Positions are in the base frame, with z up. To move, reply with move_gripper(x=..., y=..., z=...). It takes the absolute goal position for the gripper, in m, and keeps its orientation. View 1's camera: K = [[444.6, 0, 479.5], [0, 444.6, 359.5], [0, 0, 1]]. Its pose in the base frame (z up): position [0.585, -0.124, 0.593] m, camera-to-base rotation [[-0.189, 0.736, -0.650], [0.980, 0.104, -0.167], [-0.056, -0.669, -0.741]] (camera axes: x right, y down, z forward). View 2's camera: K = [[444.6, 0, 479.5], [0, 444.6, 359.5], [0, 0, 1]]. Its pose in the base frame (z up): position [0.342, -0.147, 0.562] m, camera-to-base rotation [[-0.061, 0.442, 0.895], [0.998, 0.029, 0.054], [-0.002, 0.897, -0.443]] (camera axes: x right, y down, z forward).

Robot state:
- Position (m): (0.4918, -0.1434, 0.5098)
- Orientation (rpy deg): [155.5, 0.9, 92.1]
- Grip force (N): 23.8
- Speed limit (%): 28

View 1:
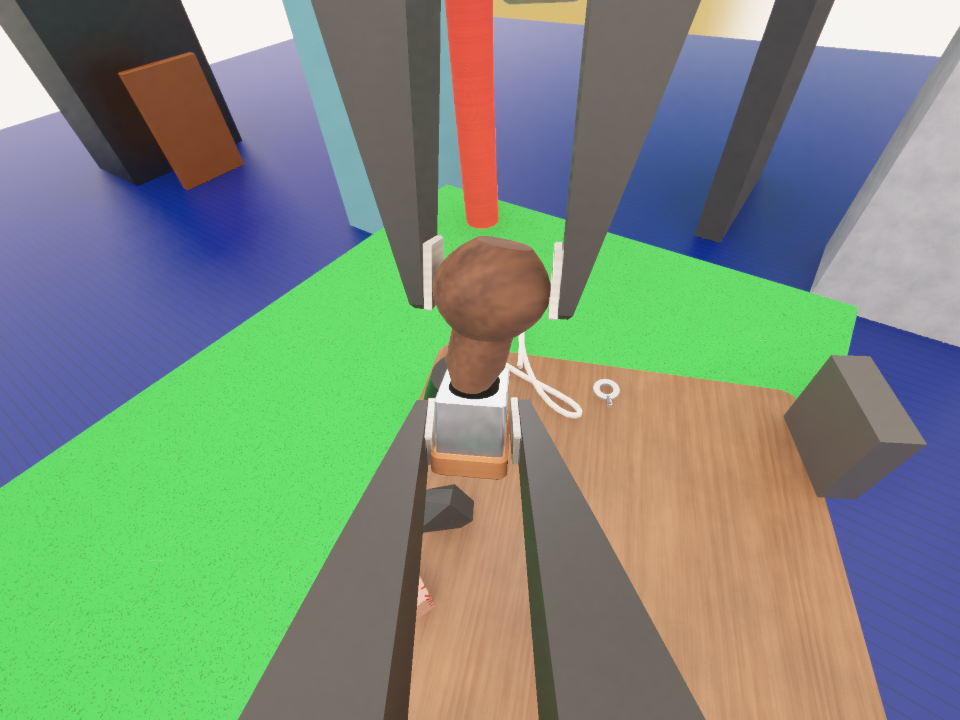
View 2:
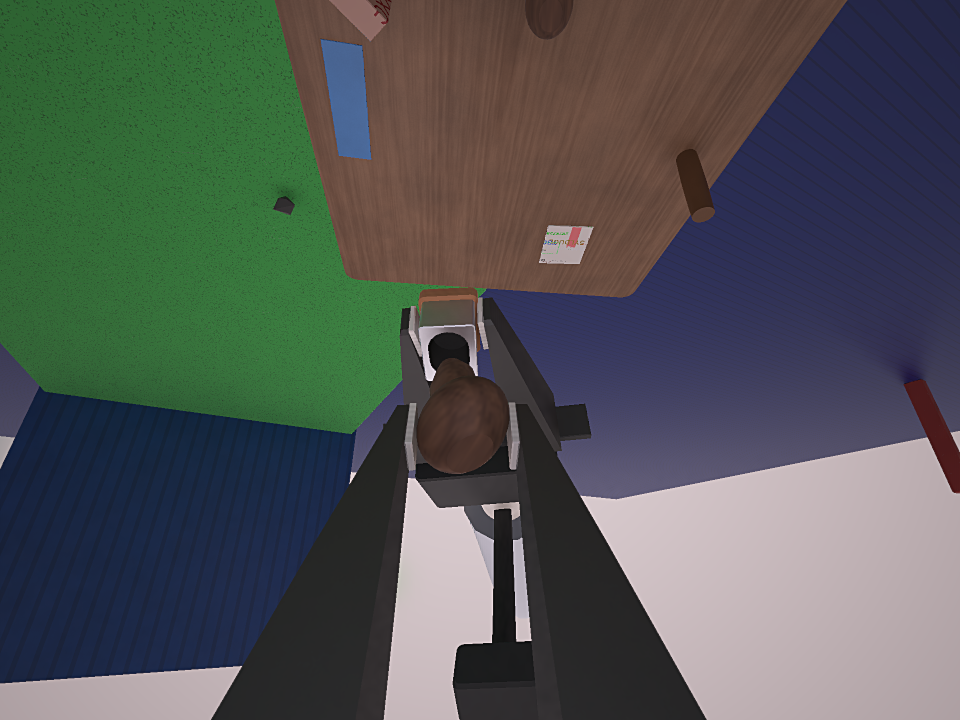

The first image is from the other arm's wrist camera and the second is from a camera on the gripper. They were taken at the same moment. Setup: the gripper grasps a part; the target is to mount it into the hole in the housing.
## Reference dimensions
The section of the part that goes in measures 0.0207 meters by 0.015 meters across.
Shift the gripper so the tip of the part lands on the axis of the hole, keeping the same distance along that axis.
move_gripper(x=0.4861, y=-0.1434, z=0.5072)
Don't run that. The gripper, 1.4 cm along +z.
move_gripper(x=0.4918, y=-0.1434, z=0.5238)
